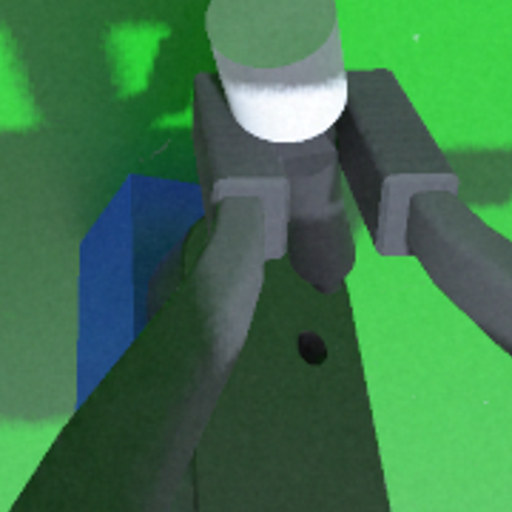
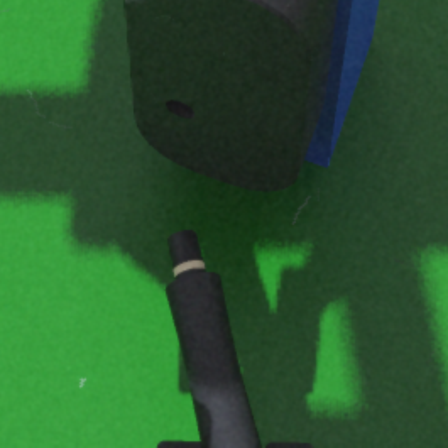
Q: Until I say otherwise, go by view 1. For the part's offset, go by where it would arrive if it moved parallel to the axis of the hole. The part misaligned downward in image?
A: No
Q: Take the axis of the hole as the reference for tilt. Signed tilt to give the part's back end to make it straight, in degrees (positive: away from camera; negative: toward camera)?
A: +29°
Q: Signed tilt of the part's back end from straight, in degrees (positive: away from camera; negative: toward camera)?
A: -29°
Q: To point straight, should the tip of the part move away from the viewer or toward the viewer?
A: toward
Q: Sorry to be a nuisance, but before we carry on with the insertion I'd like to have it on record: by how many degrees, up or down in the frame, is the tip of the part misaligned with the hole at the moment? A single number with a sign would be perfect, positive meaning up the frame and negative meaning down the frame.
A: -20°
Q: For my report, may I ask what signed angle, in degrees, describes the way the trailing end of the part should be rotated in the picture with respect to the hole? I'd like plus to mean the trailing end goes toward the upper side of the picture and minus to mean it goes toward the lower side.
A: -20°
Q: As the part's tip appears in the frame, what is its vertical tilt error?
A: Tip tilted down
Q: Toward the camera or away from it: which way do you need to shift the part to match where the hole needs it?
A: Away
